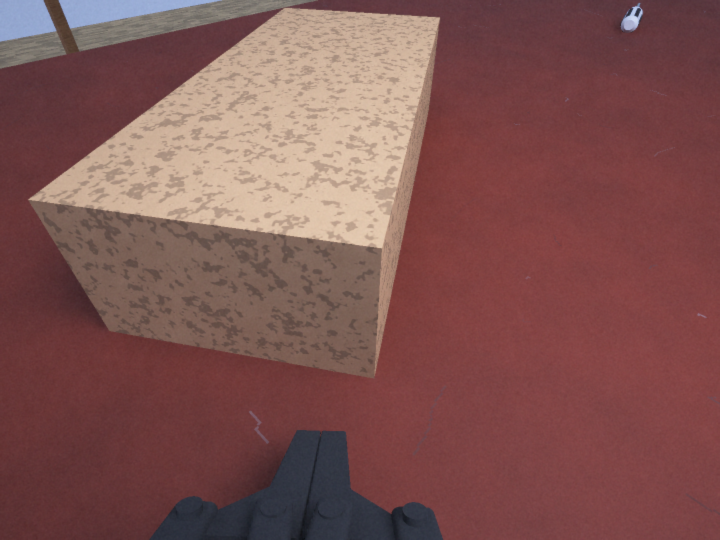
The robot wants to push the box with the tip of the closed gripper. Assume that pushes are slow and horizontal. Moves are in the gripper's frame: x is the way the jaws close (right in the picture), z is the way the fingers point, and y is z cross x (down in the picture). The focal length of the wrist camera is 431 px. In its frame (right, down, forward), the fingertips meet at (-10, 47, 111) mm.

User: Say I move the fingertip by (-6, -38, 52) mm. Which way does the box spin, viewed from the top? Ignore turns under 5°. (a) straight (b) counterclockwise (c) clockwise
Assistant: a

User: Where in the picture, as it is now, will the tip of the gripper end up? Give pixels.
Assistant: (318, 276)

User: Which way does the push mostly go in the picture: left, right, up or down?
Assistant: up

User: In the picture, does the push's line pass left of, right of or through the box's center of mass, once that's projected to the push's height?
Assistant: Through it

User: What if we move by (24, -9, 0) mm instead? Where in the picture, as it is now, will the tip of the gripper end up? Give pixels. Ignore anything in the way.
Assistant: (416, 419)
